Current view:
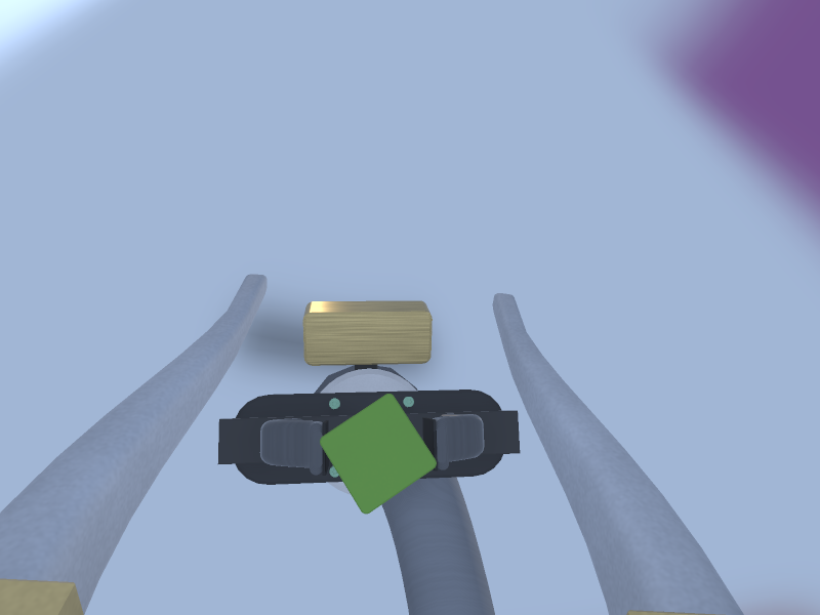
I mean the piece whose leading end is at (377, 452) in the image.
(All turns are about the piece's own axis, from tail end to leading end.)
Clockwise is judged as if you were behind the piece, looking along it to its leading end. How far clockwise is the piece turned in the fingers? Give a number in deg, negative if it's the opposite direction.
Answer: 31
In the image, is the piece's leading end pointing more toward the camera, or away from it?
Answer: Toward
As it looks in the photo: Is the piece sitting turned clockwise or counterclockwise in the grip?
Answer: Counterclockwise
